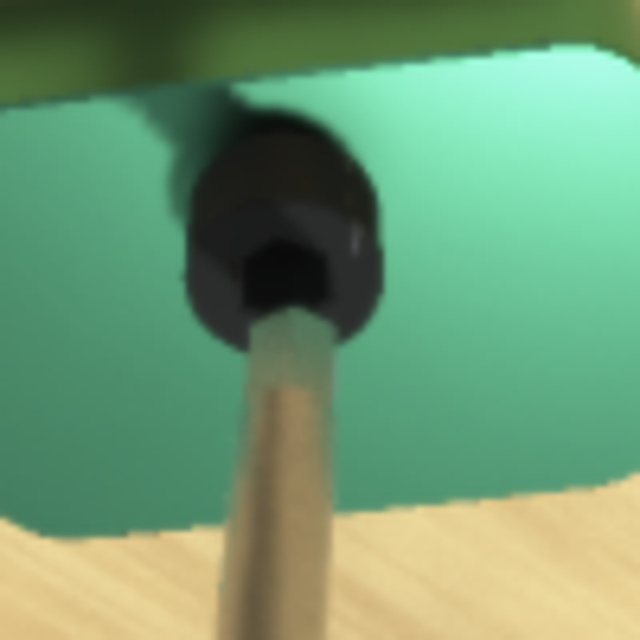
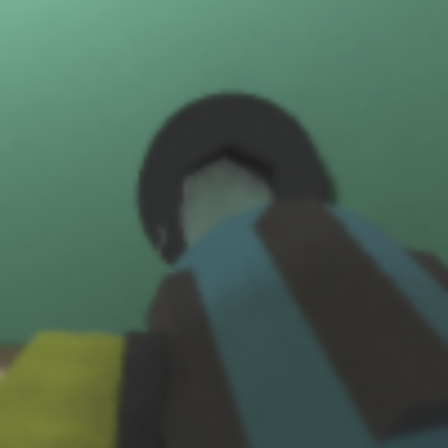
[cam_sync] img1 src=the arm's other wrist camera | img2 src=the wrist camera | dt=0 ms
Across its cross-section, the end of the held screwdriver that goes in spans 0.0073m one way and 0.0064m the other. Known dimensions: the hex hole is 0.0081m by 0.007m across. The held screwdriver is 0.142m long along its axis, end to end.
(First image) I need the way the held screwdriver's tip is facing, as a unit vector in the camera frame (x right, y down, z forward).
[0.02, -0.55, 0.84]
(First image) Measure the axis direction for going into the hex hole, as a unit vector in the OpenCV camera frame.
[-0.04, -0.55, 0.84]
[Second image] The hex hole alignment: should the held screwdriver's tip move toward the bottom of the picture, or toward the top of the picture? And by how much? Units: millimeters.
down, 0.1 mm
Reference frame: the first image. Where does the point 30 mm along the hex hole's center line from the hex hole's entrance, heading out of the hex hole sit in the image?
(283,541)
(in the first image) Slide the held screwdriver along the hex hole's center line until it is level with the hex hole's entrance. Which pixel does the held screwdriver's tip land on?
(293,284)
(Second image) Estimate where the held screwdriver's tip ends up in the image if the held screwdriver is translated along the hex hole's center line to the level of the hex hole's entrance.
(222,193)
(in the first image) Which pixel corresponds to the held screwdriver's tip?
(294,341)
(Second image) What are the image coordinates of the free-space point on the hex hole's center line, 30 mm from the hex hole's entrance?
(232,237)
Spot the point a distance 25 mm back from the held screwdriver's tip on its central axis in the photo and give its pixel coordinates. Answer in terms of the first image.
(276,568)
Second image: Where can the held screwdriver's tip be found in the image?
(222,202)
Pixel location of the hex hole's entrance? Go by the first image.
(283,283)
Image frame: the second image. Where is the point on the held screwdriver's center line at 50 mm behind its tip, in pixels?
(264,285)
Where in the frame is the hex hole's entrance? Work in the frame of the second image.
(231,195)
